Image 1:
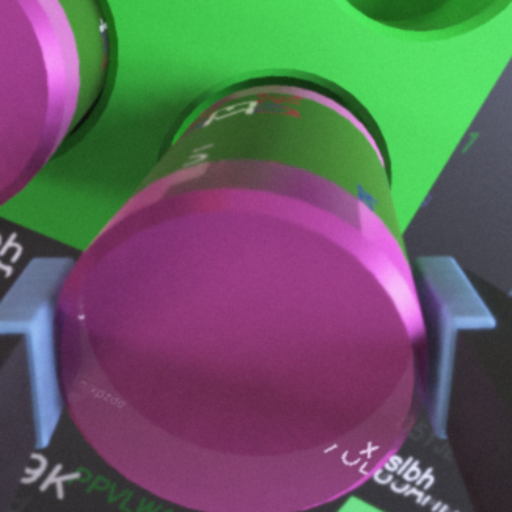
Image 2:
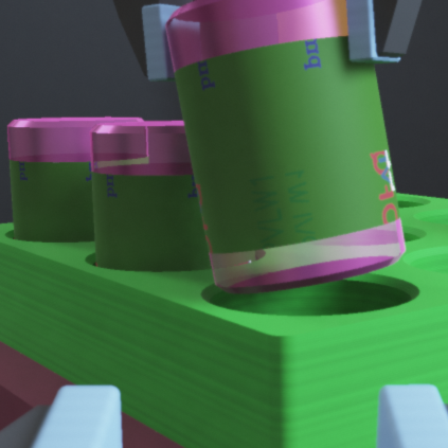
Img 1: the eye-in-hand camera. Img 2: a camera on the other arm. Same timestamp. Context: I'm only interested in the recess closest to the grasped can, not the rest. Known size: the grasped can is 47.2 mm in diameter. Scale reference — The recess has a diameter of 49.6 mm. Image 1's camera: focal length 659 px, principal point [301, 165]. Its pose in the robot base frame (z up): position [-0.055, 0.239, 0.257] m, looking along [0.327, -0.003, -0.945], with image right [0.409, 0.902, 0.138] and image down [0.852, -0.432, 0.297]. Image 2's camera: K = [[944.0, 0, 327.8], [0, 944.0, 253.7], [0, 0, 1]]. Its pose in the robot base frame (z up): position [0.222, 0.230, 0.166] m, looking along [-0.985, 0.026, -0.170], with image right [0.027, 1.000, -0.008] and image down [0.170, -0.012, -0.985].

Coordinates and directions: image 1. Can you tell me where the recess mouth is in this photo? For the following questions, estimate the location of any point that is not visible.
[275, 187]
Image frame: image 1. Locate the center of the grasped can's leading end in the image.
[278, 190]
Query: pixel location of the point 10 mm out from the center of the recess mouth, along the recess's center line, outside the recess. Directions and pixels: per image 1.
[280, 202]
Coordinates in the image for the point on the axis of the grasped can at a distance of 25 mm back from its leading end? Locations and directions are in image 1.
[267, 237]
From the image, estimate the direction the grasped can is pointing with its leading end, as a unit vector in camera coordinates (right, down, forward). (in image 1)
[0.04, -0.30, 0.95]
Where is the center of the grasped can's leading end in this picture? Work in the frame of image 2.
[311, 273]
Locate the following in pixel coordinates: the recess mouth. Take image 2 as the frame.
[310, 290]
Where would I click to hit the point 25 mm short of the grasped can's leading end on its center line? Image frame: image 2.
[293, 173]
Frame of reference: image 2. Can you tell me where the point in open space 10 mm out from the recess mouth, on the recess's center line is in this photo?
[310, 250]
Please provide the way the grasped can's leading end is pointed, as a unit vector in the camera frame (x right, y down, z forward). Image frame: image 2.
[0.18, 0.98, 0.10]
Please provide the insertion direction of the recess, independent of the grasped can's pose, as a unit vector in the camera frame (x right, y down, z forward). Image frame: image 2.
[0.01, 0.99, 0.17]
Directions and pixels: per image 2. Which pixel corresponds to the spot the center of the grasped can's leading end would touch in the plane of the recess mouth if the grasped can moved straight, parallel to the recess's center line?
[312, 290]
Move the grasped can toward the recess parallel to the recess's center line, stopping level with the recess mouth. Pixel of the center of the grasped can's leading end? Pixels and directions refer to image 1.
[276, 184]
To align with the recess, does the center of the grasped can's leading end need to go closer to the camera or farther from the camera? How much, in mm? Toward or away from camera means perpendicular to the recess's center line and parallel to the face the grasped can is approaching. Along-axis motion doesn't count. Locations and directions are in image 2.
0.5 mm closer
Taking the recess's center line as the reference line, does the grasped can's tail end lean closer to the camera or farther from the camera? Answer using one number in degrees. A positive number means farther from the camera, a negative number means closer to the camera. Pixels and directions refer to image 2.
4
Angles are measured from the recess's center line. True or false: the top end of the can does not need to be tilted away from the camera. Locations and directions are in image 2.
True
